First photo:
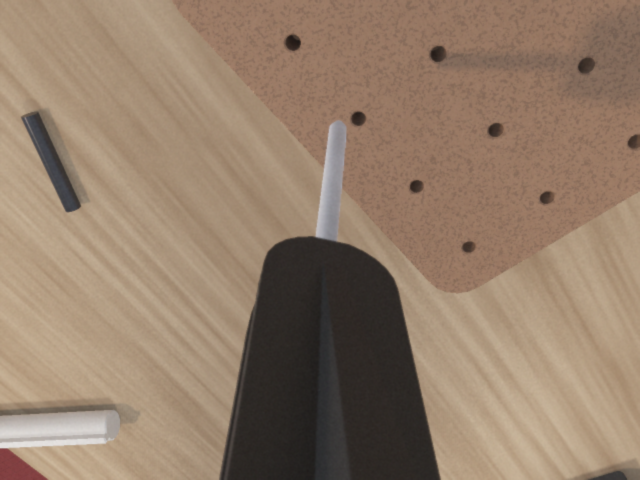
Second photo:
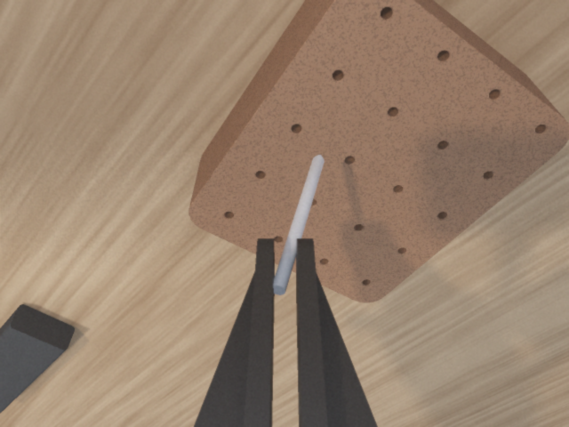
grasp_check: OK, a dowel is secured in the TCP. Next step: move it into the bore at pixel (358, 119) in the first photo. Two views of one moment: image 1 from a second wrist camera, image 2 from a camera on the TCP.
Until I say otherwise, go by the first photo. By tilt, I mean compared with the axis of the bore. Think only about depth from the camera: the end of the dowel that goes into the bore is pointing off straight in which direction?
Toward the camera
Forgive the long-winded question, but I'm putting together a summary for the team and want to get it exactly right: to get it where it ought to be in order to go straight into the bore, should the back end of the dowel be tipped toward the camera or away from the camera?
Toward
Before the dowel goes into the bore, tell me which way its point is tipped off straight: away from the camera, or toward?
Toward
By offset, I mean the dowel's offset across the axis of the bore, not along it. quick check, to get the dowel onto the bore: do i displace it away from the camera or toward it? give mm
away from the camera, 8.6 mm
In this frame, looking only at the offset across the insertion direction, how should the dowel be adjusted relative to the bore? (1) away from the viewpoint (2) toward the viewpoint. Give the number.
1
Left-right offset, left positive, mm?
4.9 mm
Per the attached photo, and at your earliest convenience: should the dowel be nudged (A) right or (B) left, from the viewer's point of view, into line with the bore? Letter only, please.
A
